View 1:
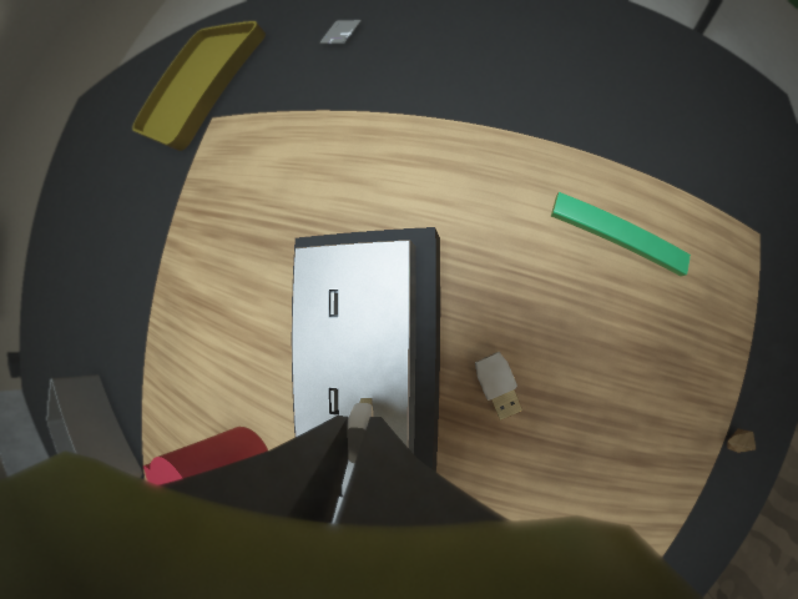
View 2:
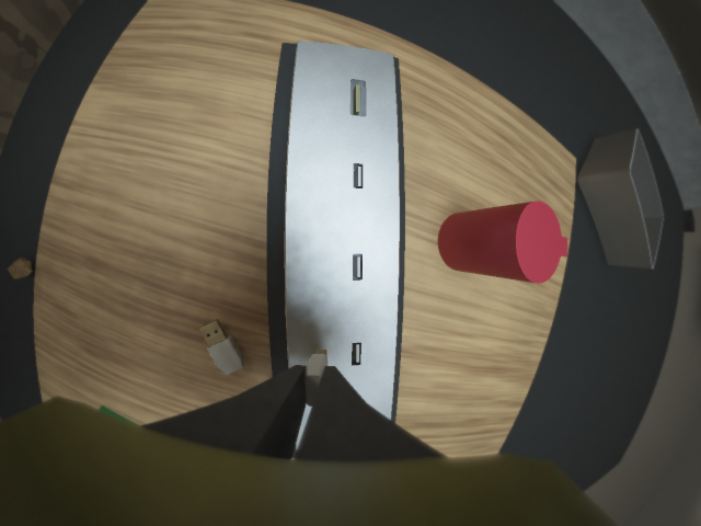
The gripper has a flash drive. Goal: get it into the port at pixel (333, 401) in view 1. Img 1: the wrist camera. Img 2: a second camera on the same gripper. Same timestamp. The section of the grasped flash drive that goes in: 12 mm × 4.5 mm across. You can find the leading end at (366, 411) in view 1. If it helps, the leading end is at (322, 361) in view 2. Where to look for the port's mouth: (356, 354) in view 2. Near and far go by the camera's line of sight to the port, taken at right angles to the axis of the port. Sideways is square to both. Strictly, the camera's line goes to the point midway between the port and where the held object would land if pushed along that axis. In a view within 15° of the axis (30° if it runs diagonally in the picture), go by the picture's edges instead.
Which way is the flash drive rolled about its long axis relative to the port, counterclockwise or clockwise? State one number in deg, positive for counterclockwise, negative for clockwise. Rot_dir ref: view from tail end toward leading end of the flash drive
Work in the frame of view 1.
0
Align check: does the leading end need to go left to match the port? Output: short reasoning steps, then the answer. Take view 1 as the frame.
Leading end at (366, 411), port at (333, 401)
Gap along the axis ≈ 7.2 mm
Pushed straight in, it lands at (372, 407)
Its miss has a component of 39.0 px right
Scale that way ≈ 2.17 px/mm
Offset = 39.0 / 2.17 = 18.0 mm
So: yes
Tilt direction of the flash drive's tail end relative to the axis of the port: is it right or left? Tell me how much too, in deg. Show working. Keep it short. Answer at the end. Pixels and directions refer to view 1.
Leading end at (366, 411)
30 mm back along its center line: (357, 444)
If it were straight, that would be at (335, 436)
The difference has a component of 21.3 px right
At about 2.99 px/mm, that's 21.3 / 2.99 = 7.1 mm
Its tail end leans asin(7.1 / 30) = 14° that way, so its leading end points left
So: right, 14°
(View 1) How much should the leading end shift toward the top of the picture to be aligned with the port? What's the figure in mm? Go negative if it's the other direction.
0.9
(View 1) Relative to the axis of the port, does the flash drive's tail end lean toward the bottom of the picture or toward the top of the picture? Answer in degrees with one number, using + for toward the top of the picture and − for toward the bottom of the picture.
-4
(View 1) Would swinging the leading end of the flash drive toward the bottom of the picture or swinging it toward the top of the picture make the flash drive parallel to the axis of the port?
down
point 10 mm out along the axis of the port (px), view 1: (323, 407)
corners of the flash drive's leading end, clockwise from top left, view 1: (360, 397), (372, 397), (372, 425), (361, 425)
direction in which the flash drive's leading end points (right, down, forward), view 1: [0.00, 0.00, 1.00]
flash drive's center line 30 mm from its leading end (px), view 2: (314, 390)
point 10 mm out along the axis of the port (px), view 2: (362, 362)
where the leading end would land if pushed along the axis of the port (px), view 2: (320, 355)
